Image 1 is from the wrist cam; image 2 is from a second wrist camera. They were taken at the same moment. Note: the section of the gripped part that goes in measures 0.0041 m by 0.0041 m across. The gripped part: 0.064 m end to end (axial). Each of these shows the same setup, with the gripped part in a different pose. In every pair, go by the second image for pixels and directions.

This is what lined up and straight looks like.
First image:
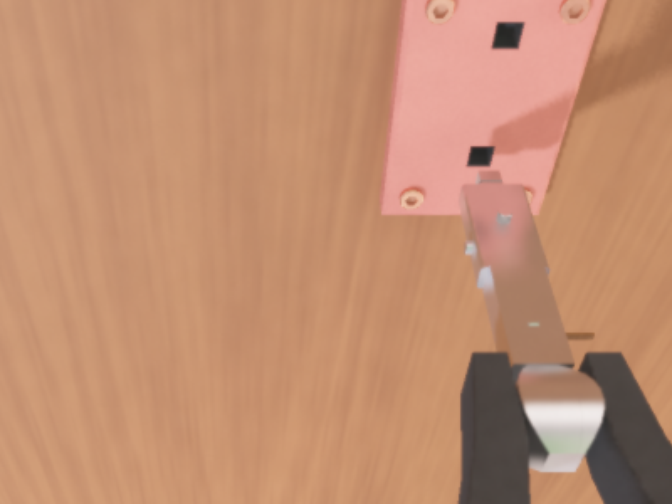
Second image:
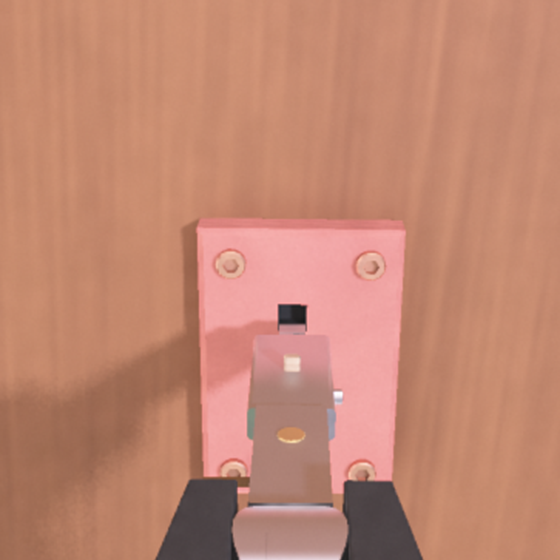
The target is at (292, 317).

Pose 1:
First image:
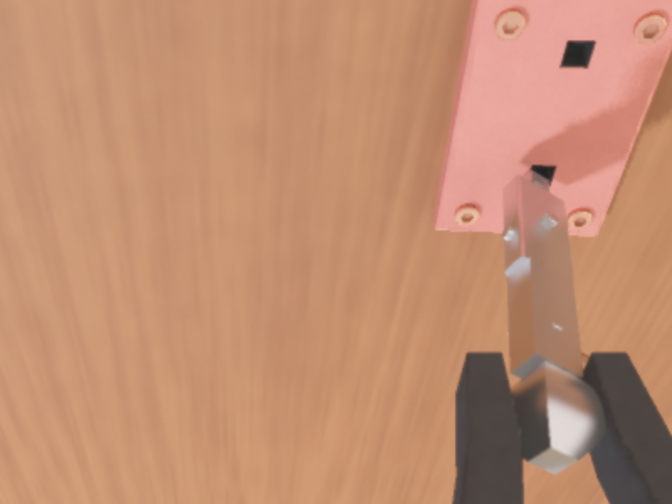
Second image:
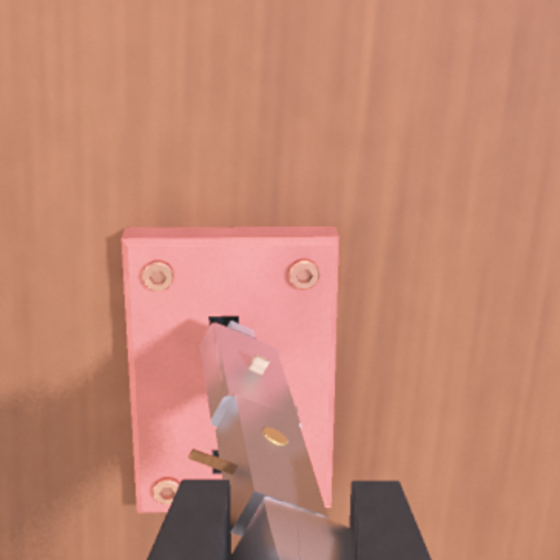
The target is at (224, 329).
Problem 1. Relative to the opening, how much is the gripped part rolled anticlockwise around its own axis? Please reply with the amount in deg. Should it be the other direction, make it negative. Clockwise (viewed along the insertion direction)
-28
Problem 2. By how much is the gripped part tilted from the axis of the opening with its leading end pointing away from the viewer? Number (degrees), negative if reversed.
0
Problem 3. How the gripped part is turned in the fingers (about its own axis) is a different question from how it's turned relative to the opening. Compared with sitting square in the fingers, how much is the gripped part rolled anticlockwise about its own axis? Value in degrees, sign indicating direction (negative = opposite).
-28
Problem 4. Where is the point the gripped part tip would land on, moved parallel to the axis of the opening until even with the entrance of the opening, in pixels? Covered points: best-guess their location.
(236, 329)

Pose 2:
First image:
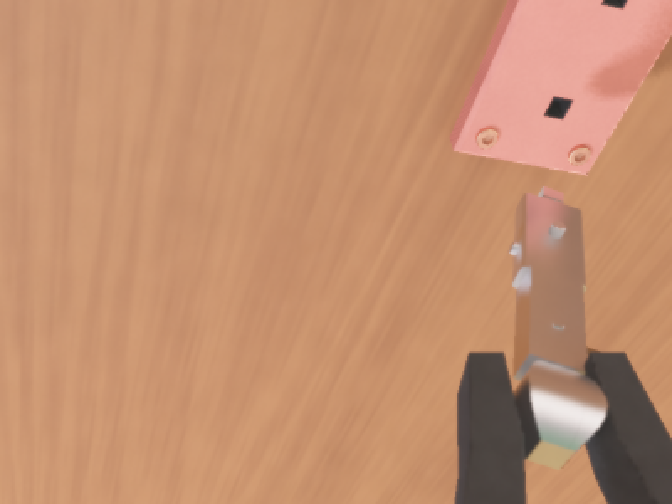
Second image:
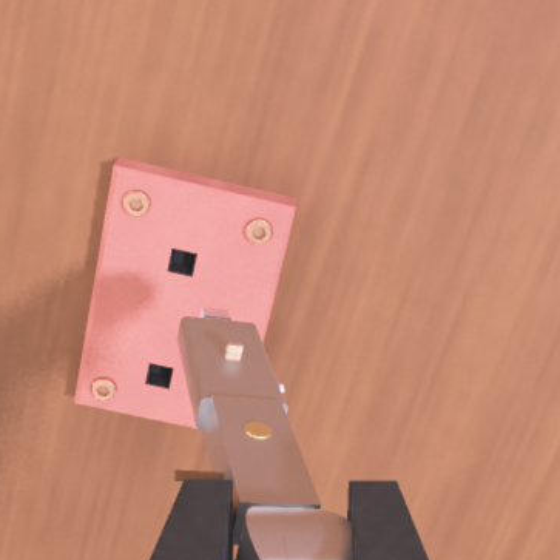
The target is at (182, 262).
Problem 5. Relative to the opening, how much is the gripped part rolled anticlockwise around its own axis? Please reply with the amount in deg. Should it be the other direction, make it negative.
1
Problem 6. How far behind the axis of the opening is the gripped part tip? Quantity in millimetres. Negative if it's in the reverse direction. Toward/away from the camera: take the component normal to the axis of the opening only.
-5
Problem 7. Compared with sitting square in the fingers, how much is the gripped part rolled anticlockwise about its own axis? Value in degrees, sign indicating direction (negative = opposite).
-12
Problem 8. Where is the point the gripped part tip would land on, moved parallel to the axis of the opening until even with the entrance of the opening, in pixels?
(229, 253)

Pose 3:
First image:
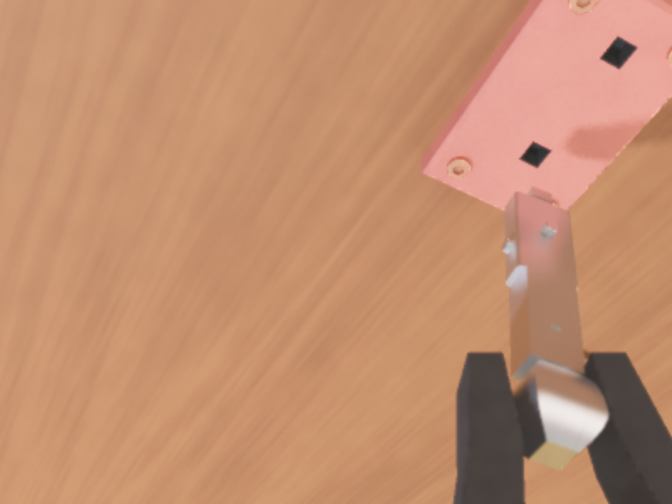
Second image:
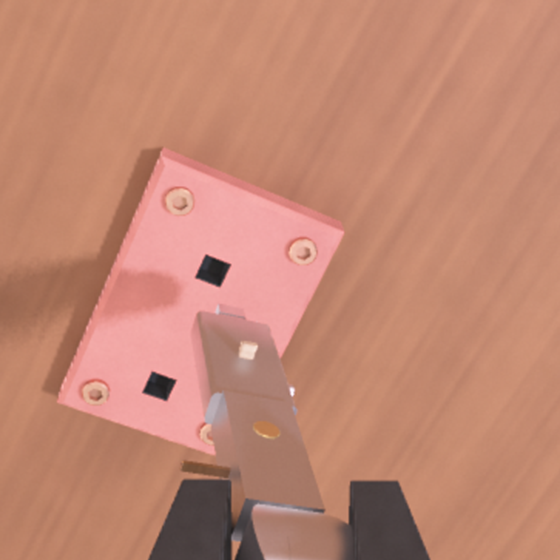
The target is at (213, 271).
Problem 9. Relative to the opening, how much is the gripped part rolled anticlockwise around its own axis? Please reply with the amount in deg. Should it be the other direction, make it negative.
7
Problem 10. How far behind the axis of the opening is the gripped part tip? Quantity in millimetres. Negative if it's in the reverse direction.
1
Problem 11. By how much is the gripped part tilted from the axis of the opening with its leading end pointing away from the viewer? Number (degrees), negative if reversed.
-2
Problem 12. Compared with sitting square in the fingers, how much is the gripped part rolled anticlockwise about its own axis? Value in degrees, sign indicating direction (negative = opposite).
-18
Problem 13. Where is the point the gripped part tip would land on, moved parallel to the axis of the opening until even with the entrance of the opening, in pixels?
(225, 275)

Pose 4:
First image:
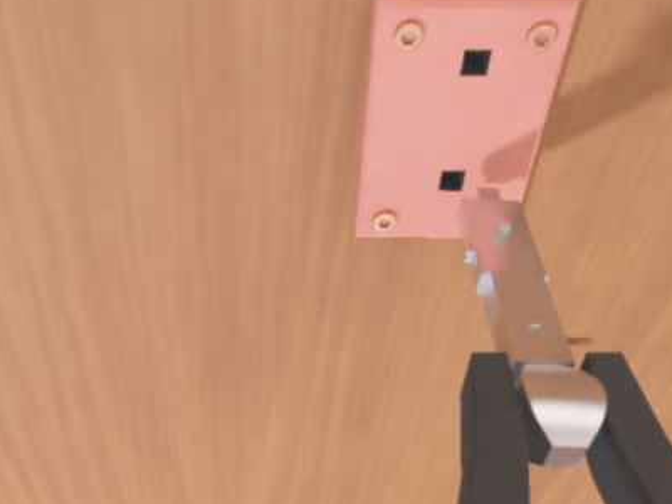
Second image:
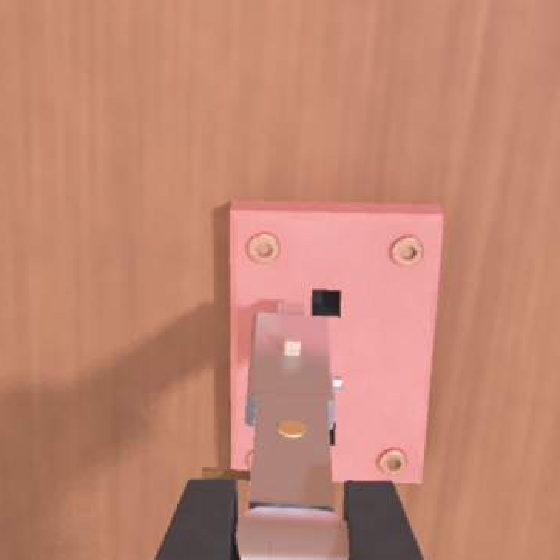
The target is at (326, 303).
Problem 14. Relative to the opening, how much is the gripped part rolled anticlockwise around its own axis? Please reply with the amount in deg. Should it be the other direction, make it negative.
-3
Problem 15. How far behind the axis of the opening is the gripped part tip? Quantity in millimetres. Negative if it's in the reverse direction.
0
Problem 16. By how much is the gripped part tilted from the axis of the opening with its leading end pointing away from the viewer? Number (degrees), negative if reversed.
-4
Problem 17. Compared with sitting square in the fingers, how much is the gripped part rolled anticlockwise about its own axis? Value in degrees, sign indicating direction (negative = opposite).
-4
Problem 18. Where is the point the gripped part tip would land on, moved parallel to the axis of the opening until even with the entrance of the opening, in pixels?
(290, 301)

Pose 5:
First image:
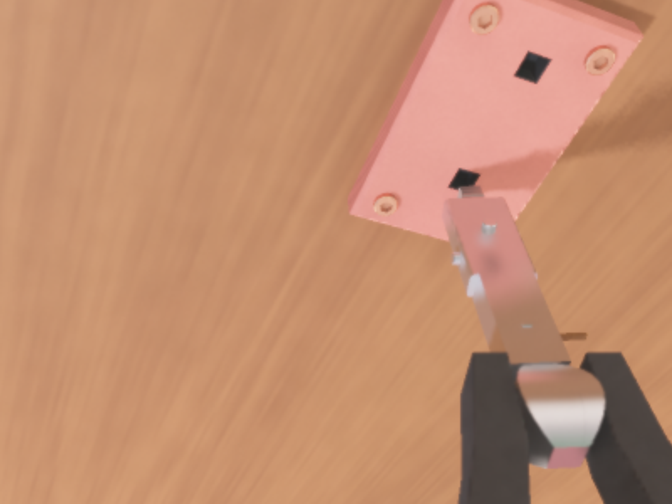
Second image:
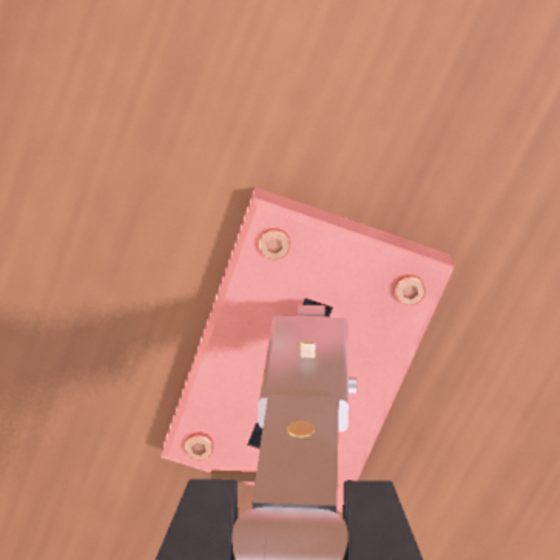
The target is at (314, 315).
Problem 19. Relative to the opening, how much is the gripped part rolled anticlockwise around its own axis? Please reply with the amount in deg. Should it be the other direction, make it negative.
19
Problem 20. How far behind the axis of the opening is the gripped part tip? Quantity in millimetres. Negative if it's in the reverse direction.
-1
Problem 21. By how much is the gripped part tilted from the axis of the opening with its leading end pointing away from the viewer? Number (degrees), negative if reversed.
-3
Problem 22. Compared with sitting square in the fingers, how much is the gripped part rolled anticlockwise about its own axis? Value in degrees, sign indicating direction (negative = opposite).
0
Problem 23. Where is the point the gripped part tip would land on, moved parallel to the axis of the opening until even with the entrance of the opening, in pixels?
(311, 308)
